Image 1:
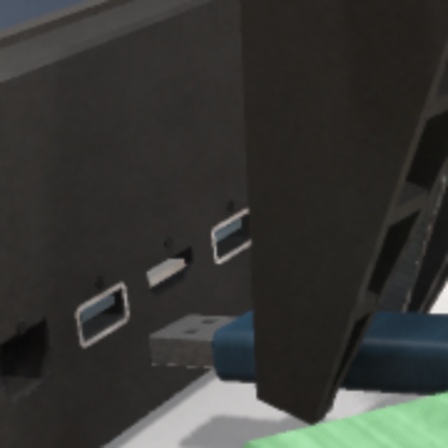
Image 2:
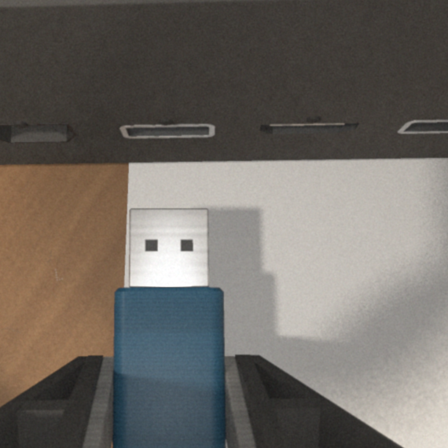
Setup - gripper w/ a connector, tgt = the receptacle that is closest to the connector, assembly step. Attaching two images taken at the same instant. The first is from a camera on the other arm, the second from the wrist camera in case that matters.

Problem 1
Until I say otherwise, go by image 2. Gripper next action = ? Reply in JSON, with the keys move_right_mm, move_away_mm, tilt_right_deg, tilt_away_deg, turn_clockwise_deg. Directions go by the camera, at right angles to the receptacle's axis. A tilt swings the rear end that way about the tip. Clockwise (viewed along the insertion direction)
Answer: {"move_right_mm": -0.1, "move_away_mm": -3.3, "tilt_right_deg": 0, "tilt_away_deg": 0, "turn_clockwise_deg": -3}

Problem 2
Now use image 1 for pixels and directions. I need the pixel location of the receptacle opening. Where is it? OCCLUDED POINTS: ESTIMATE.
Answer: [103, 314]

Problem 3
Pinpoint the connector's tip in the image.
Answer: [169, 339]

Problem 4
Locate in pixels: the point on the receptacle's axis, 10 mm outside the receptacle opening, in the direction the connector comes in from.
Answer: [157, 317]

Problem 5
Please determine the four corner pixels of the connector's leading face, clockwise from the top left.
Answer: [147, 335], [188, 314], [191, 342], [150, 364]

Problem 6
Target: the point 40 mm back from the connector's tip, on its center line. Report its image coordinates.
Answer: [414, 352]

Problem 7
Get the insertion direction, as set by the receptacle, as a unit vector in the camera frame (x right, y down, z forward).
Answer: [-0.82, -0.07, 0.56]

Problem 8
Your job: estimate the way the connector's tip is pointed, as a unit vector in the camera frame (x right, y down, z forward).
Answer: [-0.82, -0.06, 0.57]

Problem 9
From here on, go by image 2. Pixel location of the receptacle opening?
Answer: [168, 131]

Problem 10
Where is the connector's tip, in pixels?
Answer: [169, 210]

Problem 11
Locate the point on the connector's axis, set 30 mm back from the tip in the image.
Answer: [169, 411]

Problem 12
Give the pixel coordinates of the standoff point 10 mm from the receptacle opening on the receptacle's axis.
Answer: [168, 196]

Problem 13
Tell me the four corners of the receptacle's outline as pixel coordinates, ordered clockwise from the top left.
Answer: [124, 127], [209, 125], [209, 135], [129, 136]

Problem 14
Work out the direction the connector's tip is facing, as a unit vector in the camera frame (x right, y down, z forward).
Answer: [0.00, -0.99, 0.15]

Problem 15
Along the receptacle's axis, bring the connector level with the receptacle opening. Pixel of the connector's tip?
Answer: [168, 137]

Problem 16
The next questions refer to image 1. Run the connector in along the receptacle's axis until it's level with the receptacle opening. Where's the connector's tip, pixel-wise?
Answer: [105, 335]

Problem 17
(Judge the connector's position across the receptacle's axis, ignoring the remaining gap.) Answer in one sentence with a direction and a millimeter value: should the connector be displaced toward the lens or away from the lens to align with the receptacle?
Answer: It should be displaced 1.1 mm toward the lens.
